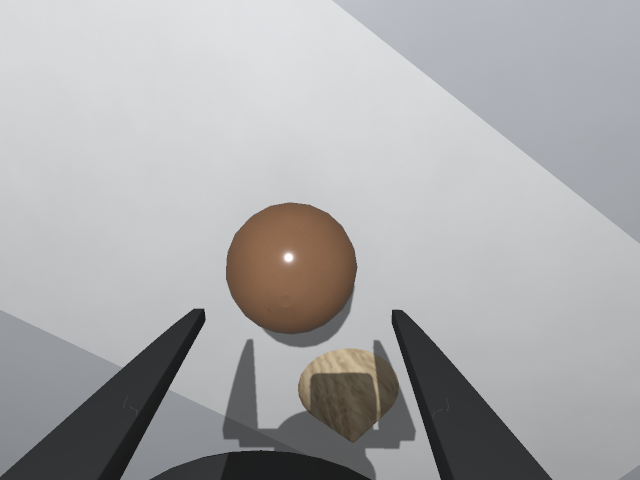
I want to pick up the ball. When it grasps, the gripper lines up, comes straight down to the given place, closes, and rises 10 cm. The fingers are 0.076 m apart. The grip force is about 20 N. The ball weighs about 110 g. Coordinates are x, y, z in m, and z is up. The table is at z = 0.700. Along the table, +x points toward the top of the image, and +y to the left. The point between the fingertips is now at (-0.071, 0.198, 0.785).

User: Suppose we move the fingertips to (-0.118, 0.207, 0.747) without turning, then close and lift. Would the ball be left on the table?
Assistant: Yes.
